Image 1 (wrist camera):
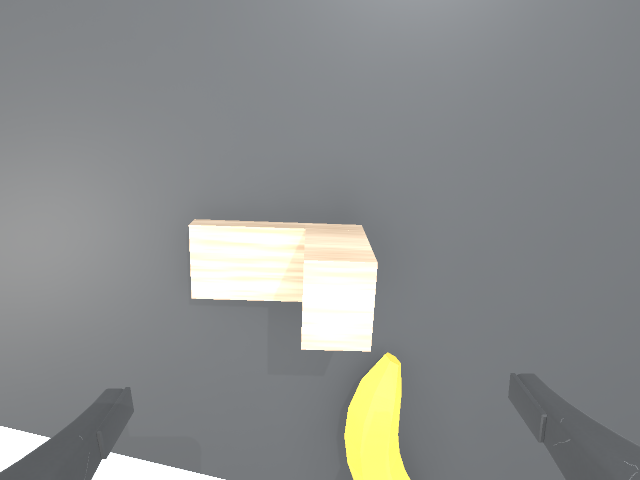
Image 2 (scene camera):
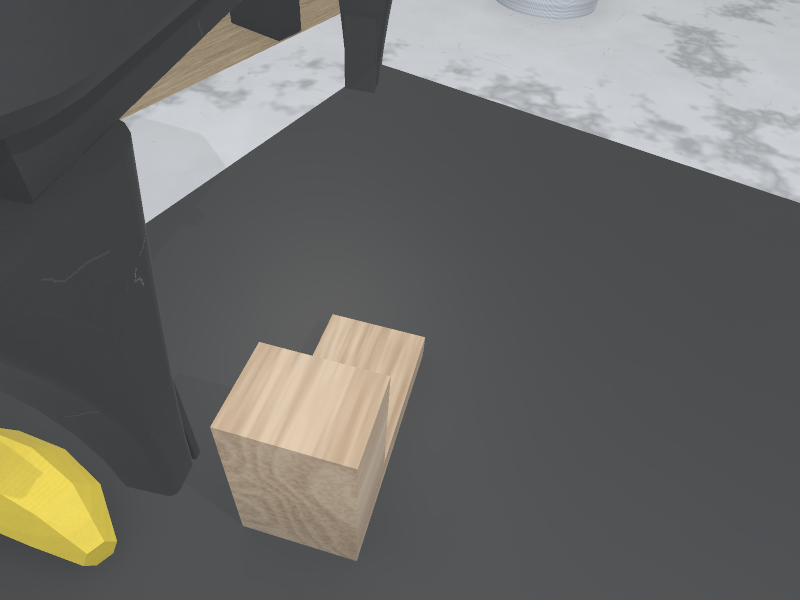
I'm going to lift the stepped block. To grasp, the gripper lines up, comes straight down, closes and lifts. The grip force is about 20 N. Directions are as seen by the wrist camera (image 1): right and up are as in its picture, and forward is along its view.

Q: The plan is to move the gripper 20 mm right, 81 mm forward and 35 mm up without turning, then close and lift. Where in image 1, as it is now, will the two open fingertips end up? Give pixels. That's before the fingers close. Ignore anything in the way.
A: (247, 261) and (479, 253)

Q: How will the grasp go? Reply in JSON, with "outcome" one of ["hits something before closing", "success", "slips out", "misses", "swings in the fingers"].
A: {"outcome": "success"}

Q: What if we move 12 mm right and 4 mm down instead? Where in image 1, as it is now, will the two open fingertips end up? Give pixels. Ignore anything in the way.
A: (173, 413) and (549, 399)

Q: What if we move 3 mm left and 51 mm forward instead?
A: (176, 354) and (447, 344)
